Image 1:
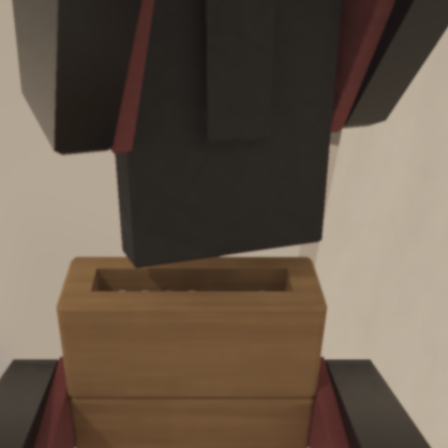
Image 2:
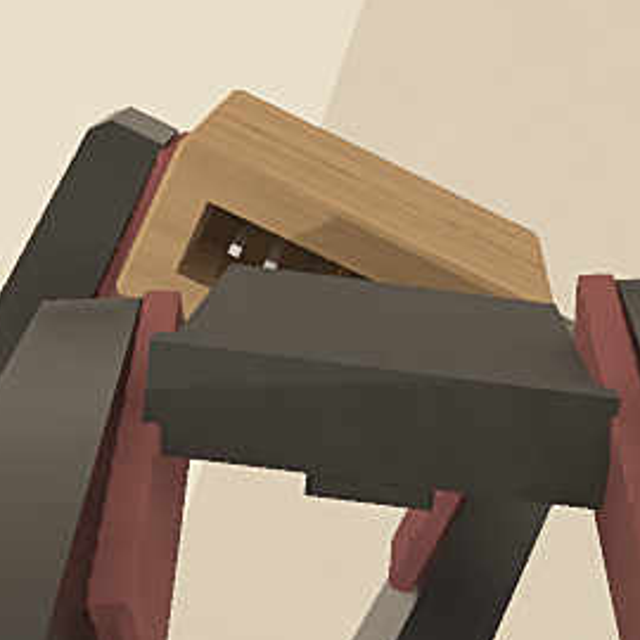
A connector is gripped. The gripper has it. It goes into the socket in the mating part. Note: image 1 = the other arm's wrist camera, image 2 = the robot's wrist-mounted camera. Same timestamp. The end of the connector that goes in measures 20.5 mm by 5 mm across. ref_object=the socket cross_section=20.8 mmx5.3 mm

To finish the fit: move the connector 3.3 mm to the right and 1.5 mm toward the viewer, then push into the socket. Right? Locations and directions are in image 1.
No. That move goes the wrong way. Tilt the connector's back end 5 degrees toward the viewer, pivoting on its leading end. Twist it 19 degrees clockwise, as seen from its back end. Shift the connector 3.3 mm to the left and 1.5 mm toward the viewer. Then slide it straight in.
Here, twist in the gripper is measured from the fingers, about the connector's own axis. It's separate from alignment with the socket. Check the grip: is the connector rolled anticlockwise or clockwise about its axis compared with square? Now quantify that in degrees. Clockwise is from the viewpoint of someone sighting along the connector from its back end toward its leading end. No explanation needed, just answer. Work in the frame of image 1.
9 degrees clockwise
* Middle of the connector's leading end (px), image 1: [223, 247]
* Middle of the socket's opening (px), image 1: [191, 279]
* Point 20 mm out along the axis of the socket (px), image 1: [191, 76]
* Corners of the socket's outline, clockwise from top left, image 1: [96, 268], [287, 268], [293, 291], [90, 291]
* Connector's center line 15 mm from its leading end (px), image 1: [223, 93]
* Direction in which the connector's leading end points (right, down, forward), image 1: [0.02, 0.86, 0.52]
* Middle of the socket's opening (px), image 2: [336, 305]
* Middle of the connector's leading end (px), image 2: [388, 321]
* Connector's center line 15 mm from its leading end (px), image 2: [383, 375]
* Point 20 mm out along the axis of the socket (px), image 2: [306, 410]
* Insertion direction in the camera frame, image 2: [0.05, -0.29, 0.96]
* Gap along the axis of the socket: 3.0 mm
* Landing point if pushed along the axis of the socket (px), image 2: [390, 308]
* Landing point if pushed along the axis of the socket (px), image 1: [222, 273]
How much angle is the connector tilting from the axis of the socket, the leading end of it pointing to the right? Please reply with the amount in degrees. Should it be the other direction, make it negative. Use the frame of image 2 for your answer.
0
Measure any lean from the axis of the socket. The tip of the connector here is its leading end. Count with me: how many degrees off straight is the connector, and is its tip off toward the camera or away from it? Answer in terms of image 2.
6 degrees, away from the camera.
